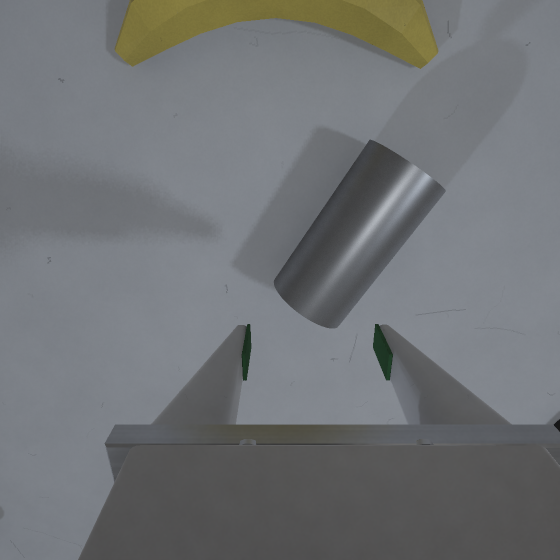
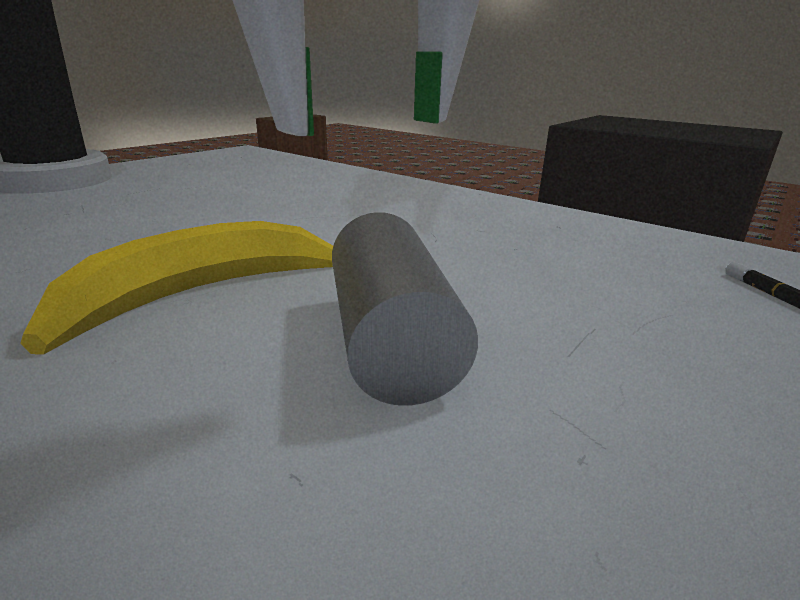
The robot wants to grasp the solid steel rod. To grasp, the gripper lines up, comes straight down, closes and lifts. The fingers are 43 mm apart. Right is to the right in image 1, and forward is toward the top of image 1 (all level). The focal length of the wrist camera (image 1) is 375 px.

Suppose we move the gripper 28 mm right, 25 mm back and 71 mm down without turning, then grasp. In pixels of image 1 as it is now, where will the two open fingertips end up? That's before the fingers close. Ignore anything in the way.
(312, 308) and (390, 308)

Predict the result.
A finger hits the solid steel rod on the way in.

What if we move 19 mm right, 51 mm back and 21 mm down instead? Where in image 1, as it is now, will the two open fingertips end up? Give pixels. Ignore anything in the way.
(299, 409) and (394, 409)

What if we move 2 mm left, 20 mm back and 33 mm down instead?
(254, 337) and (349, 336)

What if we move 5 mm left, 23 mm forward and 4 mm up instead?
(232, 278) and (368, 277)

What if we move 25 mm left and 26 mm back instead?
(188, 396) and (301, 395)
